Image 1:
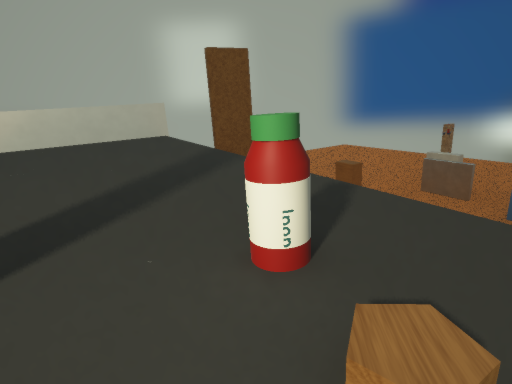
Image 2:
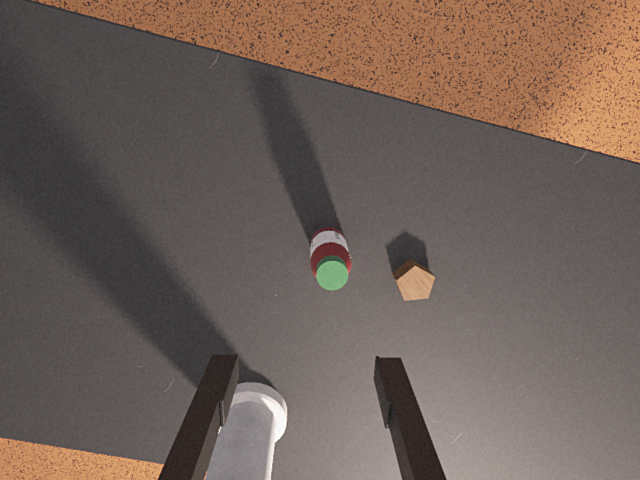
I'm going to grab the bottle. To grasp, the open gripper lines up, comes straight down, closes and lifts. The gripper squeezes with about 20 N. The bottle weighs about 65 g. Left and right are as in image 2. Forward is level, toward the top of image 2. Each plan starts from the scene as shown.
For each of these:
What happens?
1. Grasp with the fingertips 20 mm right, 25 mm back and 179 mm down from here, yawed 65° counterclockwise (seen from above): It's held firmly, and lifts cleanly.
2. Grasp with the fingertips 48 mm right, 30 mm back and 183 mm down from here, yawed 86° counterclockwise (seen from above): The fingers miss it, and close on air.
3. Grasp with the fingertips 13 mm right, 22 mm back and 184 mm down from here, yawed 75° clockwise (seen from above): It's held firmly, and lifts cleanly.
